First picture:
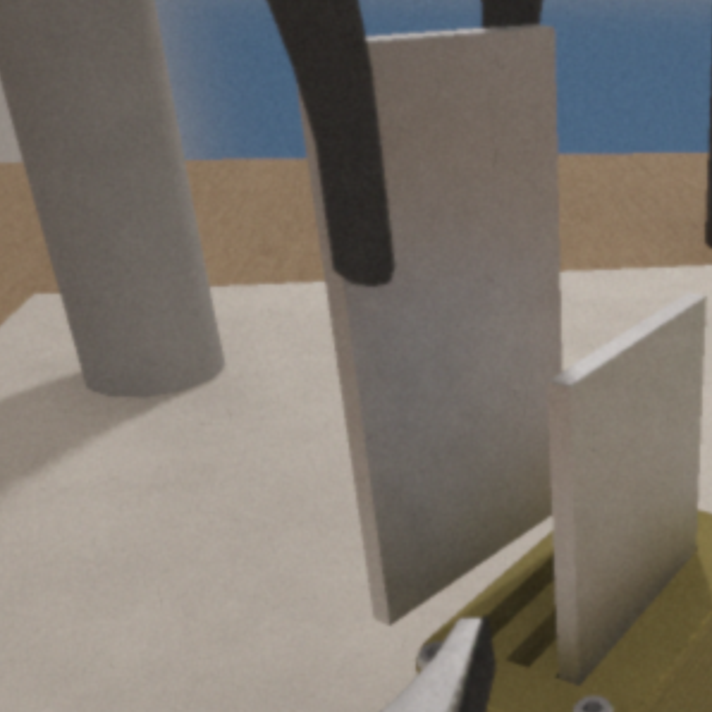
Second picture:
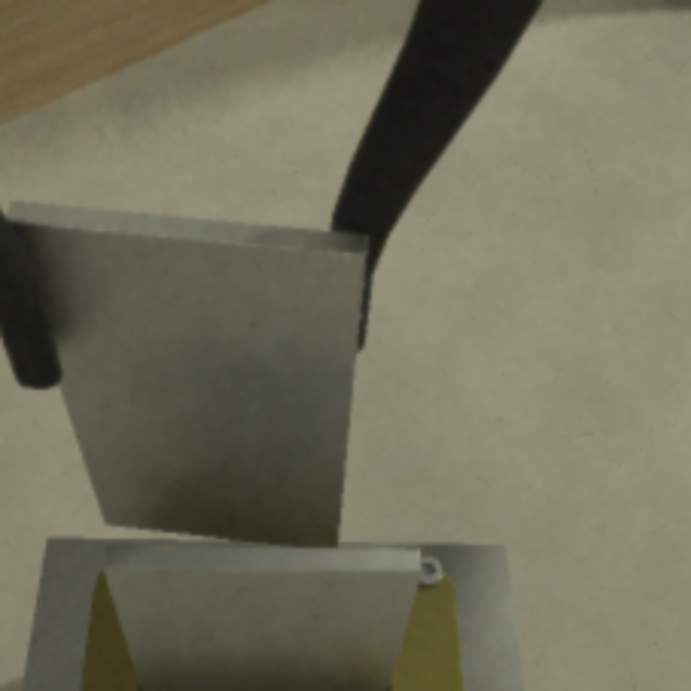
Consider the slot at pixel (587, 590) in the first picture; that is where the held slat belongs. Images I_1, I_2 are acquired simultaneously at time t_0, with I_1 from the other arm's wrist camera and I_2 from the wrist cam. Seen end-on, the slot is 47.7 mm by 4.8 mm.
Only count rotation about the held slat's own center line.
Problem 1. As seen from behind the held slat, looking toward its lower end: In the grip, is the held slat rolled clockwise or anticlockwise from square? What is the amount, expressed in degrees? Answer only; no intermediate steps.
15 deg clockwise
